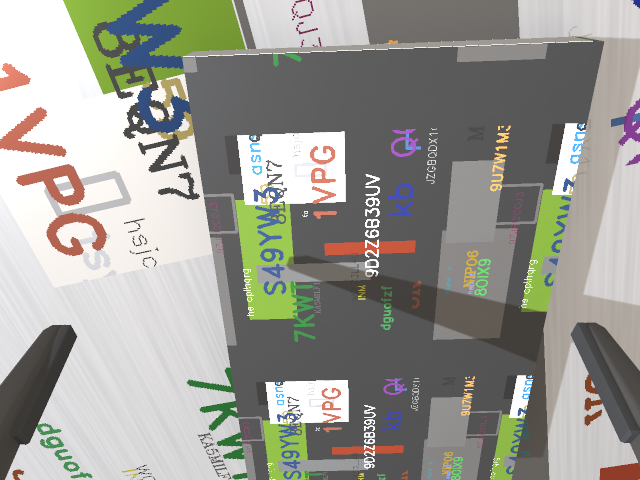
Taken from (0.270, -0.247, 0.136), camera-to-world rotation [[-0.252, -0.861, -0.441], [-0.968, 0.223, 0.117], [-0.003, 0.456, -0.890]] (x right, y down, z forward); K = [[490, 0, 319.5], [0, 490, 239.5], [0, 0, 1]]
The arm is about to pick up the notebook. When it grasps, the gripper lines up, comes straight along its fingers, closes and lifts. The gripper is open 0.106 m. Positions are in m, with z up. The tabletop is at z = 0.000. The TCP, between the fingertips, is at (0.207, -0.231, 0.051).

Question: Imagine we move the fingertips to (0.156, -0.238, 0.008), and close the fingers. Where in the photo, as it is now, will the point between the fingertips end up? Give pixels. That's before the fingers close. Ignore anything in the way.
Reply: (379, 366)

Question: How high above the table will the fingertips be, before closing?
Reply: 0.008 m

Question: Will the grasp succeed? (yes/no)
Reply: yes

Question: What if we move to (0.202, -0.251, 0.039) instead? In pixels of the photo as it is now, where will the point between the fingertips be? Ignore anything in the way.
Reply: (410, 296)

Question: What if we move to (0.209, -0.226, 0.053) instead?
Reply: (299, 332)

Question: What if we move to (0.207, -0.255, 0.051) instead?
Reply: (435, 305)
